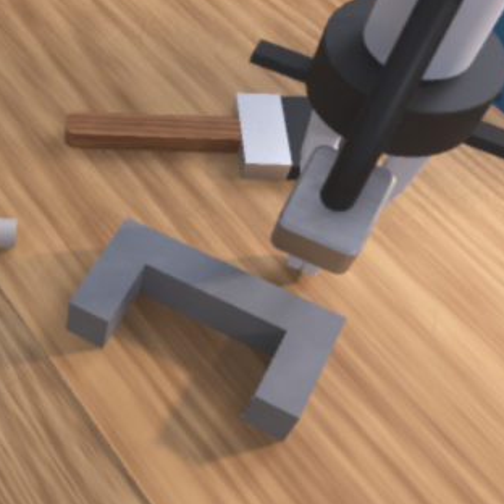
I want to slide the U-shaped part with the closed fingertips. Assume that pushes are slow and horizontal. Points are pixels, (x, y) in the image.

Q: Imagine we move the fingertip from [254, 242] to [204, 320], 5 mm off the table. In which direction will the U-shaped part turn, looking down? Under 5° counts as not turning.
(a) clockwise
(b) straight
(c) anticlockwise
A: b
